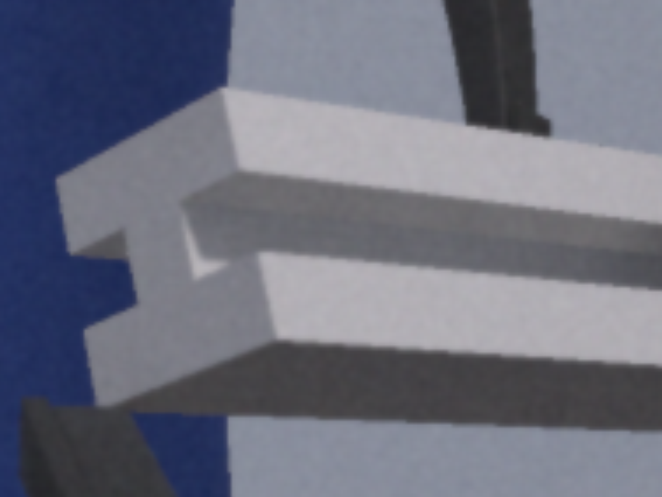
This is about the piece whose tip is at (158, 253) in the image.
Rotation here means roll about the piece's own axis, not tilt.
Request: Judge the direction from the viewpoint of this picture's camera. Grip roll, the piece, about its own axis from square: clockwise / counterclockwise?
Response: counterclockwise
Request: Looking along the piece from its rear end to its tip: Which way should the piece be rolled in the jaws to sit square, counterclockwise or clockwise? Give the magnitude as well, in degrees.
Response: counterclockwise, 7 degrees
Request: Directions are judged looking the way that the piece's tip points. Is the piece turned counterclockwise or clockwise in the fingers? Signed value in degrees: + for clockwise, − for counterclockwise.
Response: +7
